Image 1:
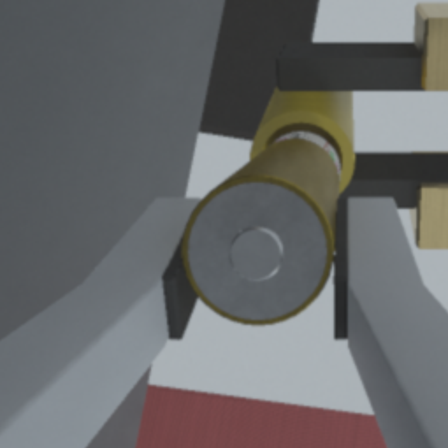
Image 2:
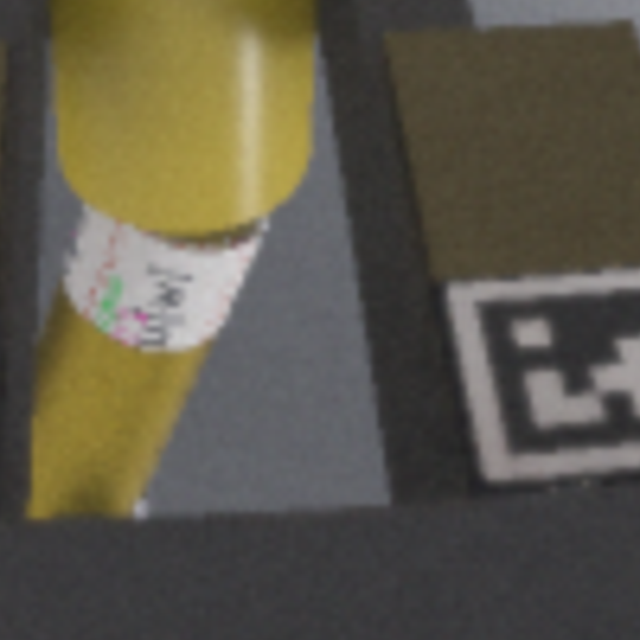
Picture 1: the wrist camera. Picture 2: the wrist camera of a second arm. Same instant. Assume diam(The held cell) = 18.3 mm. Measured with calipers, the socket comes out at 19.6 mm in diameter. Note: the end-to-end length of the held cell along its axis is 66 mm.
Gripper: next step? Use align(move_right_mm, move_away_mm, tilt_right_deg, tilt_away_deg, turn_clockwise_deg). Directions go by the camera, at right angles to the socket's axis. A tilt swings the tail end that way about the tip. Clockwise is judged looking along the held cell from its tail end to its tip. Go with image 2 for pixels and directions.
align(-0.2, 0.2, 16, 1, 0)
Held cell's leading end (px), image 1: (301, 171)
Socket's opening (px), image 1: (302, 160)
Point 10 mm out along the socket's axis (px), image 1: (298, 178)
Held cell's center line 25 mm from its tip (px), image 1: (290, 190)
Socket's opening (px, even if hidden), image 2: (183, 145)
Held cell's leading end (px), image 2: (186, 185)
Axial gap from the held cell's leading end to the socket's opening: 5.4 mm
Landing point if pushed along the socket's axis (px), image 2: (186, 146)
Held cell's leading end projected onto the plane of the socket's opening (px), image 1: (302, 161)
